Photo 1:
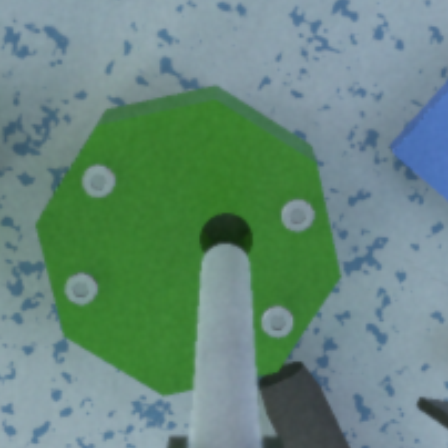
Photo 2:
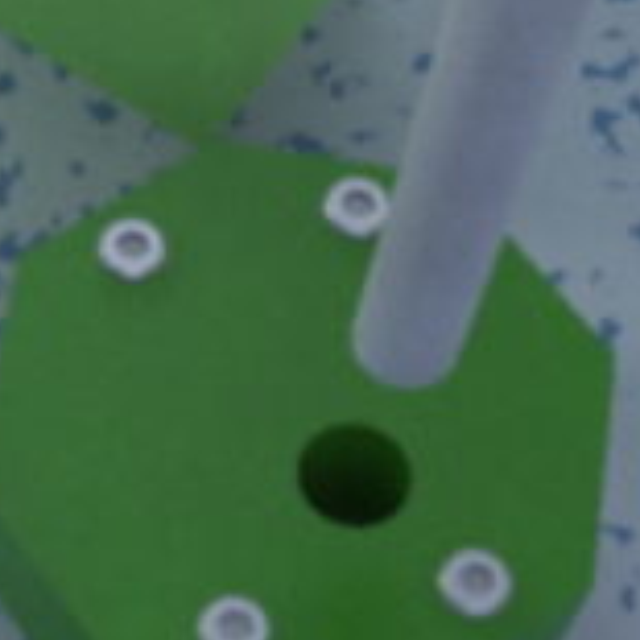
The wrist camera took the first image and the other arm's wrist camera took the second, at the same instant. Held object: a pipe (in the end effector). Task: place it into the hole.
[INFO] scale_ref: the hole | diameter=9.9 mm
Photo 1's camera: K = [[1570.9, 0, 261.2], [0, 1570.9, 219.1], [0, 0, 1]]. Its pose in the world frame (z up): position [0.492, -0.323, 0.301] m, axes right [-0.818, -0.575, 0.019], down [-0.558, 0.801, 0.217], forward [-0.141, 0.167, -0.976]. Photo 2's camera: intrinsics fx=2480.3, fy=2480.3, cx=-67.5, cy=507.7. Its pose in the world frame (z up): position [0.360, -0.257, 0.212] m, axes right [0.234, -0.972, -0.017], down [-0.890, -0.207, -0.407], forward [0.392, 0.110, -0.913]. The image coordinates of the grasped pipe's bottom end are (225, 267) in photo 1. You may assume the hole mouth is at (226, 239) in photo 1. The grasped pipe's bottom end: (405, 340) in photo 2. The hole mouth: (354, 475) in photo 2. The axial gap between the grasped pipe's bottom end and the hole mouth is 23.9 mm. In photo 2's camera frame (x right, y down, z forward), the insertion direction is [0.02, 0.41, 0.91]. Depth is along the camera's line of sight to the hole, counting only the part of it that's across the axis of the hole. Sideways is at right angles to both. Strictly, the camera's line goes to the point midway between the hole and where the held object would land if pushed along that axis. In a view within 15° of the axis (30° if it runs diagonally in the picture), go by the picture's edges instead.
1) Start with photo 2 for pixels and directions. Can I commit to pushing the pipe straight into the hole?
Yes. It's lined up and straight, so push it straight in.
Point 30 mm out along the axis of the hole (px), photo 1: (226, 280)
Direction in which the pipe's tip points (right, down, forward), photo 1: [-0.02, -0.22, 0.98]
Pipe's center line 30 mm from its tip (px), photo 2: (478, 125)
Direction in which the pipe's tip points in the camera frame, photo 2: [0.01, 0.41, 0.91]
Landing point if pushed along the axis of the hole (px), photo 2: (361, 471)
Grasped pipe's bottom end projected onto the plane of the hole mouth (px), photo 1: (226, 235)
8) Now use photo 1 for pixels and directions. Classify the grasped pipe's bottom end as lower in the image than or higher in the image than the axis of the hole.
Higher
